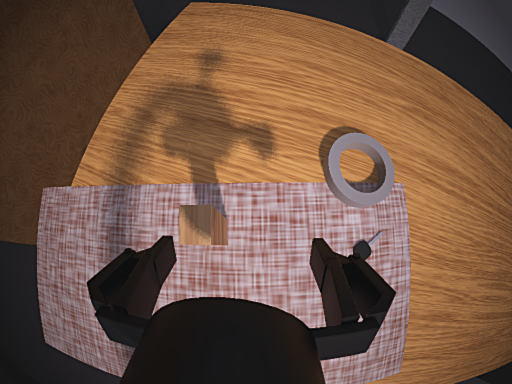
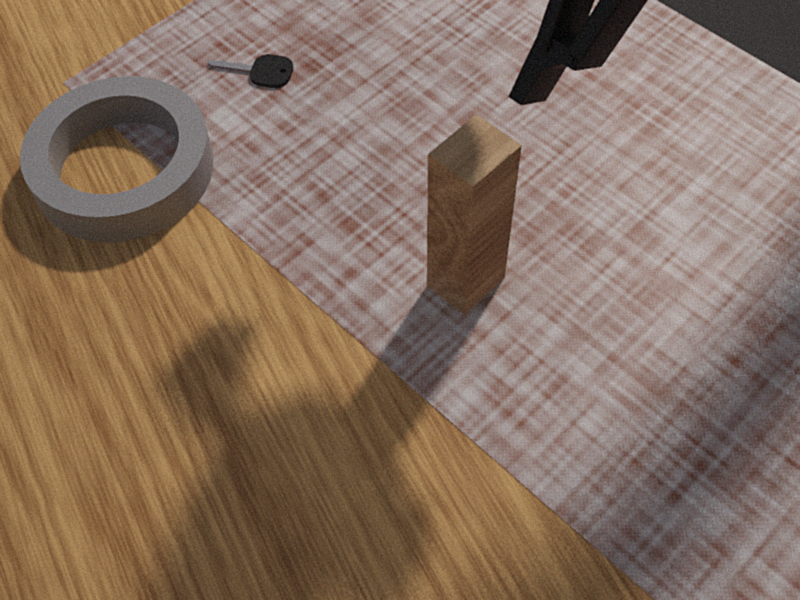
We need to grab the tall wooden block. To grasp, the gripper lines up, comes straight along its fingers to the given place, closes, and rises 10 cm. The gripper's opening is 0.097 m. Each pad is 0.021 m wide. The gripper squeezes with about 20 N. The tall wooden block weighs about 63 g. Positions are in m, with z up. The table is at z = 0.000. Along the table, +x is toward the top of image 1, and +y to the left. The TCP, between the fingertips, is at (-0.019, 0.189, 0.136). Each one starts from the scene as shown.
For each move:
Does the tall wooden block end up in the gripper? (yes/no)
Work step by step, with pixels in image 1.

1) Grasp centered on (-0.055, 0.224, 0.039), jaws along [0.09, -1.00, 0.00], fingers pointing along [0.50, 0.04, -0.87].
Open fingertips: (176, 280) and (259, 276)
Their height above the table: 0.039 m
Way in: clear.
Between the pads: nothing. They close 0.035 m to the side of it.
Answer: no

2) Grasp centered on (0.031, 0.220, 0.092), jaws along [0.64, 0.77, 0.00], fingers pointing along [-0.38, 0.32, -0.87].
Open fingertips: (177, 165) and (251, 229)
Their height above the table: 0.092 m
Way in: clear.
The fingers overlap it by 0.004 m from their tips.
They only catch its edge, so the first finger pushes it aside.
Answer: no

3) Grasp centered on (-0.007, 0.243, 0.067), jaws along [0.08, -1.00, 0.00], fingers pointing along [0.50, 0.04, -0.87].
Open fingertips: (152, 238) and (240, 234)
Their height above the table: 0.067 m
Way in: clear.
The fingers overlap it by 0.038 m from their tips.
Width at the pads: 0.033 m
Once gripped, the pads press on it head-on.
Weight: about 63 g
Center of mass: (208, 229)
The pads can hold that.
Answer: yes

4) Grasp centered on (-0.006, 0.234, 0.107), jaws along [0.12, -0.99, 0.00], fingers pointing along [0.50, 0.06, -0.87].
Open fingertips: (141, 237) and (247, 228)
Their height above the table: 0.107 m
Way in: clear.
The fingers overlap it by 0.008 m from their tips.
Width at the pads: 0.028 m
Once gripped, the pads press on it about 5° from head-on.
Weight: about 63 g
Center of mass: (208, 229)
The pads can hold that.
Answer: yes

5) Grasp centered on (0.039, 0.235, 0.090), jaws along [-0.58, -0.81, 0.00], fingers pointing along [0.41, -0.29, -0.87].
Open fingertips: (163, 161) and (237, 217)
Their height above the table: 0.090 m
Way in: clear.
The fingers overlap it by 0.030 m from their tips.
They meet a corner or a slope.
That's too steep for friction to hold.
Answer: no
